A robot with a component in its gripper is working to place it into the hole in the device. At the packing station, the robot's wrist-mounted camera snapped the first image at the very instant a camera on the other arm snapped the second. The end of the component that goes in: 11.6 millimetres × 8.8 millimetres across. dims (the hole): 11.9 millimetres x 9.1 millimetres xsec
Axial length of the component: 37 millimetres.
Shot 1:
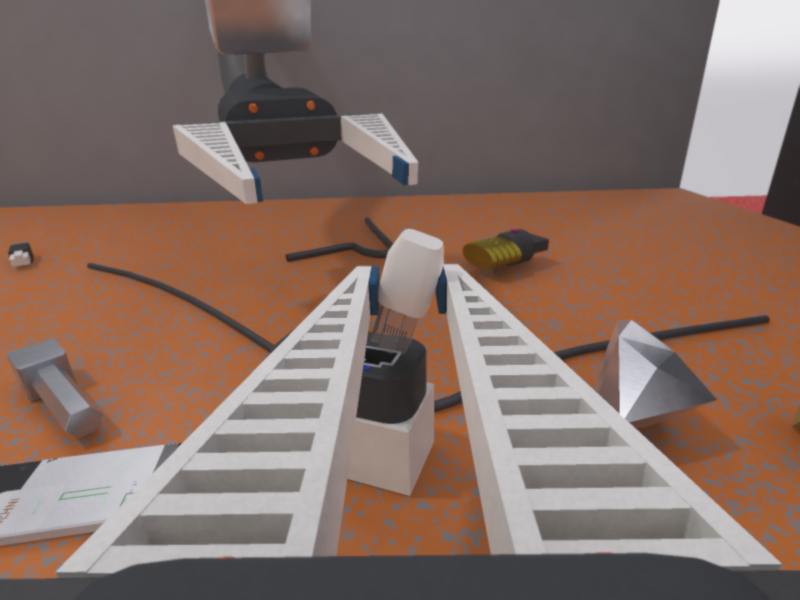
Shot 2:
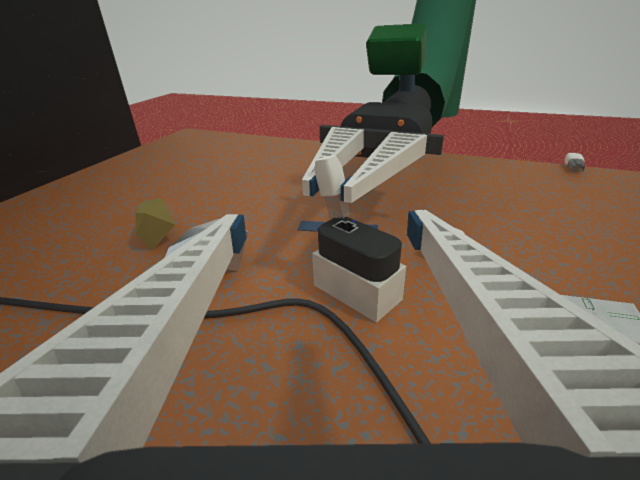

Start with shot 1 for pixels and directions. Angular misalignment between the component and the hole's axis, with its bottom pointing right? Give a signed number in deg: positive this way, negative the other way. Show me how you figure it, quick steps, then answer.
Bottom at (390, 342)
30 mm back along its center line: (415, 260)
If it were straight, that would be at (386, 252)
The difference has a component of 28.0 px right
At about 3.45 px/mm, that's 28.0 / 3.45 = 8.1 mm
Its top leans asin(8.1 / 30) = 16° that way, so its bottom points left
=> -16

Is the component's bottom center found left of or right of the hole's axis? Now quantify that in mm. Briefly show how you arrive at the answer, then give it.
Bottom at (390, 342), hole at (377, 355)
Gap along the axis ≈ 5.6 mm
Pushed straight in, it lands at (390, 357)
Its miss has a component of 13.1 px right
Scale that way ≈ 3.08 px/mm
Offset = 13.1 / 3.08 = 4.3 mm
=> 4.3 mm right

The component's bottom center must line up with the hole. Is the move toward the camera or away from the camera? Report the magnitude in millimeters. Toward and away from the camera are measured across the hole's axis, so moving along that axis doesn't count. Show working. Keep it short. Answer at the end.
Shot 1: bottom at (390, 342), hole at (377, 355)
Shot 2: bottom at (339, 216), hole at (345, 226)
Let g be the gap along the axis, d the offset away from shot 1's camera, and s the offset to the right in shot 1
s ≈ 4.3 mm
In shot 1 it looks 3.8 mm out along the axis: 0.86 g + 0.51 d - 0.01 s = 3.8
In shot 2 it looks 6.4 mm out along the axis: 0.86 g - 0.48 d + 0.15 s = 6.4
Solving: g = 5.6 mm, d = -1.9 mm
=> 1.9 mm away

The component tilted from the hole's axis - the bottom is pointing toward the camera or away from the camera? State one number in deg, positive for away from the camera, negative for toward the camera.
+8
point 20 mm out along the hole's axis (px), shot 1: (374, 299)
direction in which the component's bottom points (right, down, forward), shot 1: [-0.25, 0.83, 0.50]
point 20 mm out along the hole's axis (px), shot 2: (345, 197)
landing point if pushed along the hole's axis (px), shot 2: (339, 224)

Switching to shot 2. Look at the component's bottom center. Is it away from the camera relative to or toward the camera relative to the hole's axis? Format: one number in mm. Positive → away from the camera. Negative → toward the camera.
+3.1

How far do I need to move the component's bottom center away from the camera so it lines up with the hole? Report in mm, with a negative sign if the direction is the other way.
-3.1
